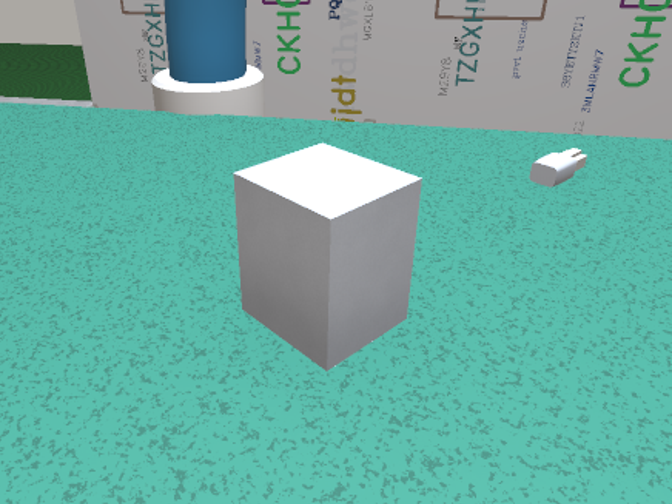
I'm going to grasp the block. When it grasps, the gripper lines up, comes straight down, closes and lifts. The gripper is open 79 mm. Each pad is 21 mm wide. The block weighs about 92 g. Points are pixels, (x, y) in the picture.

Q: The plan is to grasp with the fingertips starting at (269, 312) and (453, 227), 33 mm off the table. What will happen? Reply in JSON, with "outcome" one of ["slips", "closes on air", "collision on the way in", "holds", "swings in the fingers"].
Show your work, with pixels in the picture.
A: Way in: clear.
The fingers overlap it by 23 mm from their tips.
Width at the pads: 41 mm
Once gripped, the pads press on it head-on.
Weight: about 92 g
Center of mass: (324, 249), 20 mm horizontally from the middle of where it's gripped
The pads can hold that.
Answer: {"outcome": "holds"}
